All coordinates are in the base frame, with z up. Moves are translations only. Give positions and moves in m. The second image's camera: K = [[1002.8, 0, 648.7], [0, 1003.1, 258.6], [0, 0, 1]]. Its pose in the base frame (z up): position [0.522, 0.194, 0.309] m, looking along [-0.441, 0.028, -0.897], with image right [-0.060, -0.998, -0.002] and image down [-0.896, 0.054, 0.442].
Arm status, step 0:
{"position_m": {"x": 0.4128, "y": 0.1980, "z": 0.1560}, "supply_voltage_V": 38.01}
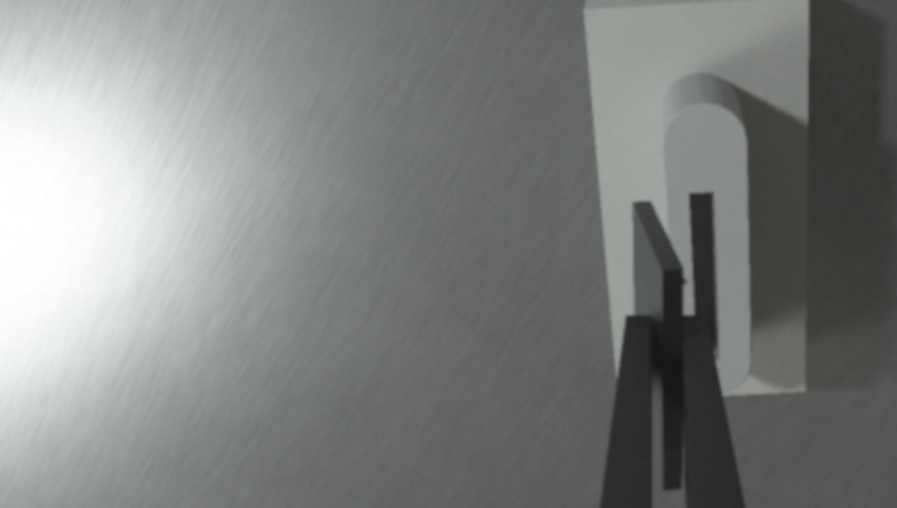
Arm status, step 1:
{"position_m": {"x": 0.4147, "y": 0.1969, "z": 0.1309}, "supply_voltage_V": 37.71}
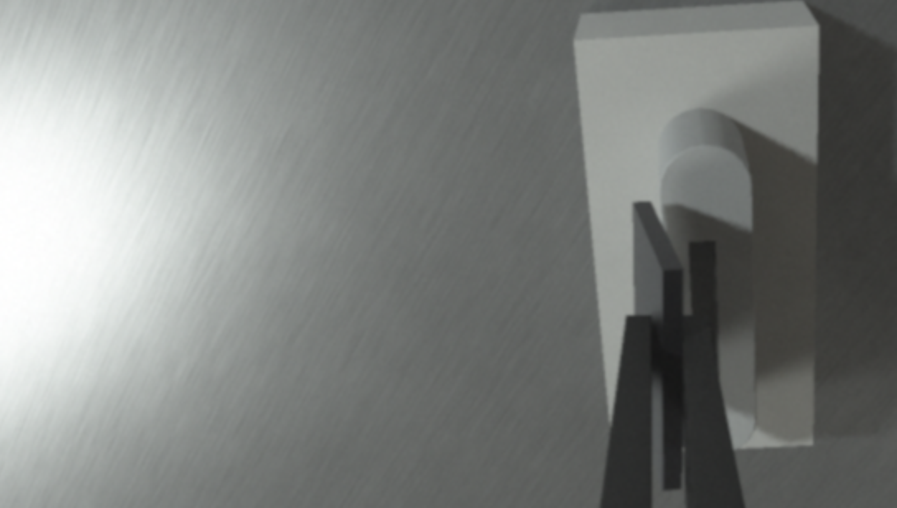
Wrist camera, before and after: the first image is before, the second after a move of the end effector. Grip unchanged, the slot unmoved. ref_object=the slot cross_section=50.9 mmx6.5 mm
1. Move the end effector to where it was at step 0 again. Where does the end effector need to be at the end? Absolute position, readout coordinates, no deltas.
{"x": 0.4128, "y": 0.1980, "z": 0.1560}
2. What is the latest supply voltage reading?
37.71 V
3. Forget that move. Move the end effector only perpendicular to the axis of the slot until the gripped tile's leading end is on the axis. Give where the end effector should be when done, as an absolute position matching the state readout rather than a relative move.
{"x": 0.3993, "y": 0.1822, "z": 0.1309}
